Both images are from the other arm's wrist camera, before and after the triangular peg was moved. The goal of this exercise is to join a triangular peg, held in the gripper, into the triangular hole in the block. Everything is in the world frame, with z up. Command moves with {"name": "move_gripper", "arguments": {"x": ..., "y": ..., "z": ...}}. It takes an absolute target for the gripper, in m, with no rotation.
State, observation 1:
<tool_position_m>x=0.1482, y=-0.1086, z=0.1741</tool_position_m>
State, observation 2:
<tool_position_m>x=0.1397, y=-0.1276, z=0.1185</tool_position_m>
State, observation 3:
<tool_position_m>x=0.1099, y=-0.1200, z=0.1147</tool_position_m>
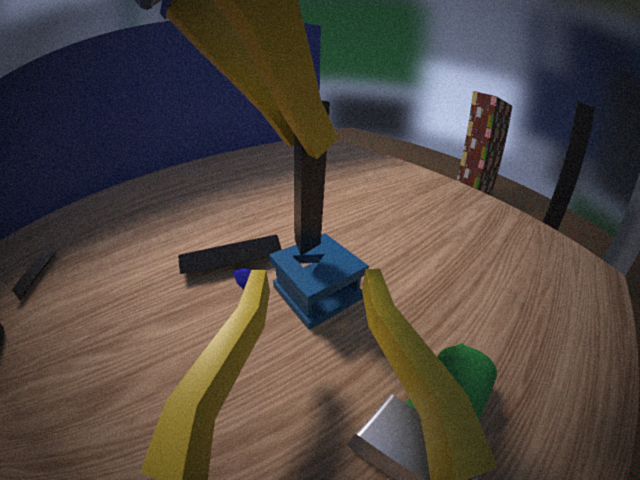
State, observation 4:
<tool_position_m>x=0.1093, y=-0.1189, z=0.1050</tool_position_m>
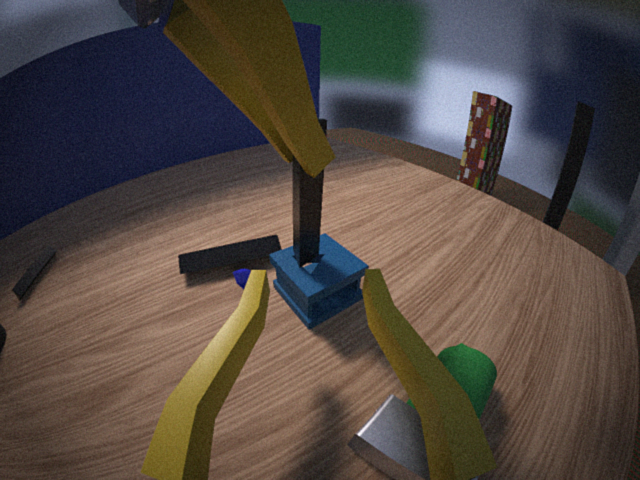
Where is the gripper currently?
x=0.1093, y=-0.1189, z=0.1050
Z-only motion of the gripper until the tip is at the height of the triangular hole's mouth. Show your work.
Now at x=0.1093, y=-0.1189, z=0.1050
Move by x=0.0000, y=0.0000, z=-0.0005
x: 0.1093 + 0.0000 = 0.1093
y: -0.1189 + 0.0000 = -0.1189
z: 0.1050 - 0.0005 = 0.1045
Final answer: {"name": "move_gripper", "arguments": {"x": 0.1093, "y": -0.1189, "z": 0.1045}}
